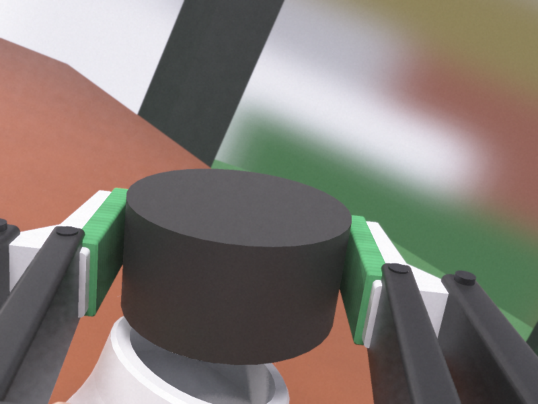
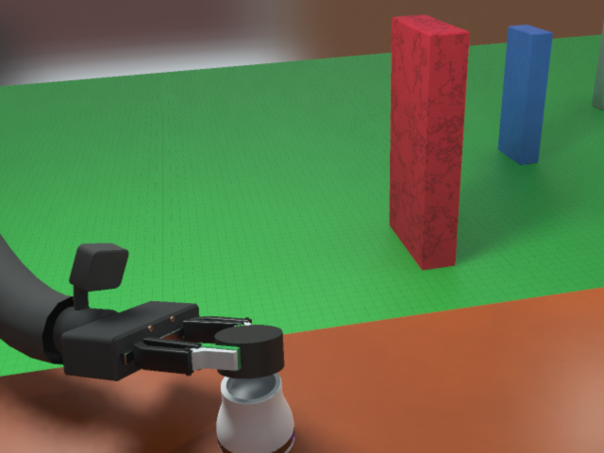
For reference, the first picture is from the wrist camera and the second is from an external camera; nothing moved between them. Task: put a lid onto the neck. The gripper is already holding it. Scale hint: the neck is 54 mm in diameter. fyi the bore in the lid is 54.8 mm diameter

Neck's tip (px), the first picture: [204, 358]
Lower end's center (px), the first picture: [228, 303]
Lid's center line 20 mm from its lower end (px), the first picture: [236, 237]
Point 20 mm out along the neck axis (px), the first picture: [233, 296]
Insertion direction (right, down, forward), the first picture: [-0.41, 0.90, 0.16]
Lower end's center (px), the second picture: [250, 367]
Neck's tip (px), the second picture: [251, 382]
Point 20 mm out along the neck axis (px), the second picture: [249, 364]
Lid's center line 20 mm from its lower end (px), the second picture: [249, 345]
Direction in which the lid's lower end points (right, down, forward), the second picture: [0.05, 0.99, 0.11]
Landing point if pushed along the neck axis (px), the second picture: [252, 383]
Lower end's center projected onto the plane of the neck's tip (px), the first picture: [204, 355]
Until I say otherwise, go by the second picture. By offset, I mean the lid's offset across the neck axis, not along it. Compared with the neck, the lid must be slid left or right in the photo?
Left
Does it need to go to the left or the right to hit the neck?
left
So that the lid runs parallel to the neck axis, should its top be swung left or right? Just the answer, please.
Left
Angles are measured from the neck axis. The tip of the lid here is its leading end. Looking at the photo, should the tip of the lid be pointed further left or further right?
It should be pointed further right.
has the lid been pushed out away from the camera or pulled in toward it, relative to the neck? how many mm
pulled in toward the camera, 0.6 mm
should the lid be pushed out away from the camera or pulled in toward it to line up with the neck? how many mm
pushed out away from the camera, 0.6 mm
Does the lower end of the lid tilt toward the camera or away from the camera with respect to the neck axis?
Toward
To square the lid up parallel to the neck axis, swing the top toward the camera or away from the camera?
Toward
